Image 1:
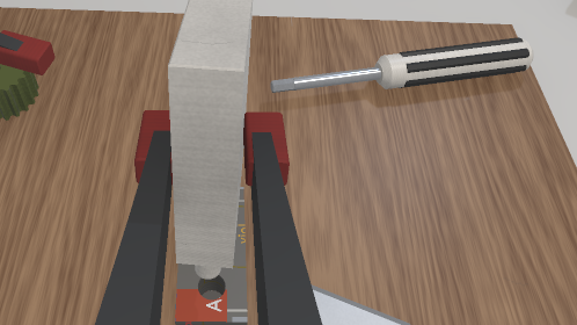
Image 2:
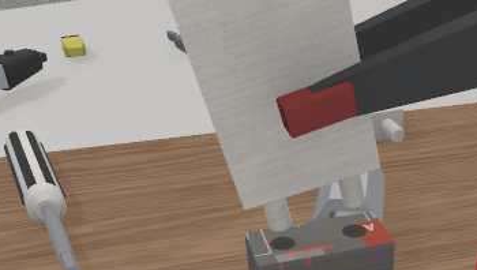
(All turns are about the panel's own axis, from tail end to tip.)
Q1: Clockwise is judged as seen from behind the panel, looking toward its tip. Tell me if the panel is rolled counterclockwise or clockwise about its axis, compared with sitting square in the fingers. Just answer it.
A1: Clockwise
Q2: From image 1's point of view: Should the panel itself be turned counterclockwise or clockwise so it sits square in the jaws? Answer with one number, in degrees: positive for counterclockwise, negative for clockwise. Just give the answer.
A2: 5.4
